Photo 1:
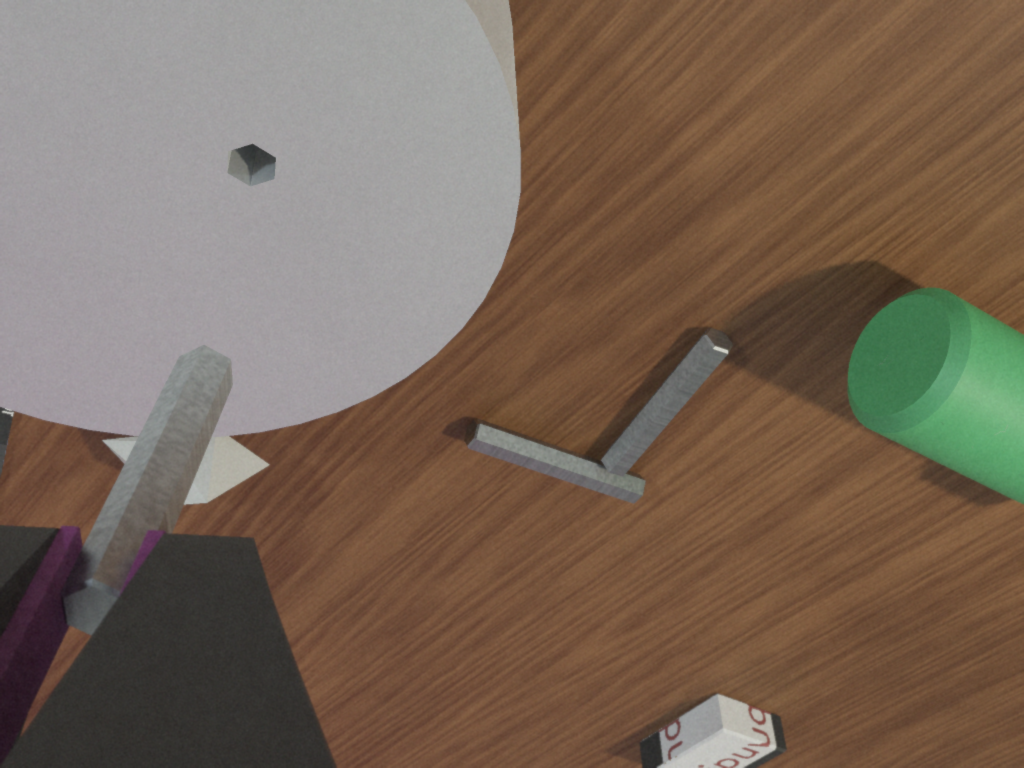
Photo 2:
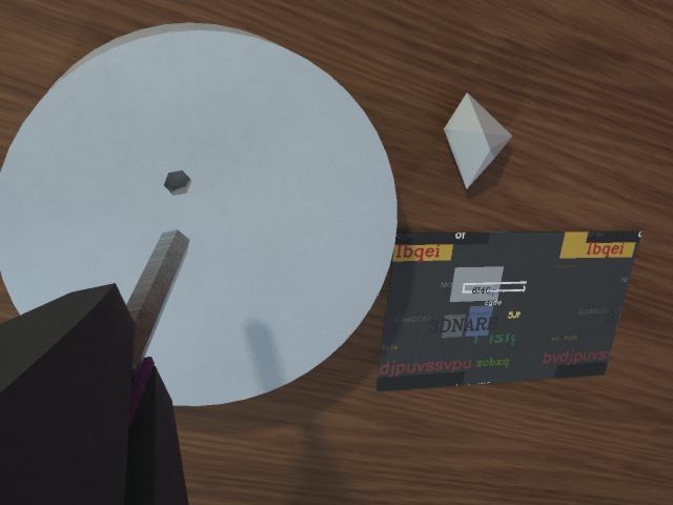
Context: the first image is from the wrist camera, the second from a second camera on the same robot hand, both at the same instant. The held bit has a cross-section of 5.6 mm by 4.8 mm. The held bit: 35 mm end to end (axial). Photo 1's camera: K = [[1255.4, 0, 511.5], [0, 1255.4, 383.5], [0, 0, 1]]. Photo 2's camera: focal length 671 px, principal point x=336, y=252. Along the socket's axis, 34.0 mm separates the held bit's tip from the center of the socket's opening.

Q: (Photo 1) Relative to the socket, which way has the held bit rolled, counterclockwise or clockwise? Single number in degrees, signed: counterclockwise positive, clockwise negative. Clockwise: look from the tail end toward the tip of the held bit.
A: +8
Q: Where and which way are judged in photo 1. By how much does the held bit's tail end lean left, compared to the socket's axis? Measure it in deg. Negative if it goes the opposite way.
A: +7
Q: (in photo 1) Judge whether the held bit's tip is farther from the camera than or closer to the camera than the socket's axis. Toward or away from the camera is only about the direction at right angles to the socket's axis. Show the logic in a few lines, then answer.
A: Photo 1: tip at x=206, y=369, socket at x=251, y=165
Photo 2: tip at x=175, y=242, socket at x=177, y=183
Let g be the gap along the axis, d the offset away from photo 1's camera, and s the offset to the right in photo 1
s ≈ -0.9 mm
In photo 1 it looks 19.4 mm out along the axis: 0.62 g + 0.78 d = 19.4
In photo 2 it looks -2.2 mm across the axis (right is positive): 1.0 d + 0.06 s = -2.2
Solving: g = 34.0 mm, d = -2.1 mm
Final answer: Closer
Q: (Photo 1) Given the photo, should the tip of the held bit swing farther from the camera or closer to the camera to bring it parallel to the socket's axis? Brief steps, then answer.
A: If it were straight, the held bit would be seen about 48° from end-on
It's seen about 32° from end-on
Its tail end leans 48 - 32 = 16° closer to the camera, so its tip points farther from the camera
Final answer: Closer
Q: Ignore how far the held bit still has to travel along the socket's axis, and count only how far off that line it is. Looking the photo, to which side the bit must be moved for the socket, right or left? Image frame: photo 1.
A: Right
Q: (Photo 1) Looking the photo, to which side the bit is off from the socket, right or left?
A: Left
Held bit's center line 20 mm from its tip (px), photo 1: x=151, y=491
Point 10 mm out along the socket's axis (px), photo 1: x=241, y=222
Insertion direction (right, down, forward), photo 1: [-0.04, -0.74, 0.68]
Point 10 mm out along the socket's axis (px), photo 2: x=180, y=196
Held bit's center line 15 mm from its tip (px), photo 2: x=154, y=288
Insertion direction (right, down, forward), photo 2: [-0.26, -0.36, 0.89]
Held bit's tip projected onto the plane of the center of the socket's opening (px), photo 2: x=168, y=188
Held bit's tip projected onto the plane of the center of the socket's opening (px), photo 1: x=245, y=148
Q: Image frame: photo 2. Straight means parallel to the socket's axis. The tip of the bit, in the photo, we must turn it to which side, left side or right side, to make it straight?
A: left
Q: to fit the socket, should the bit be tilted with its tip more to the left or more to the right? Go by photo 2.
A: left
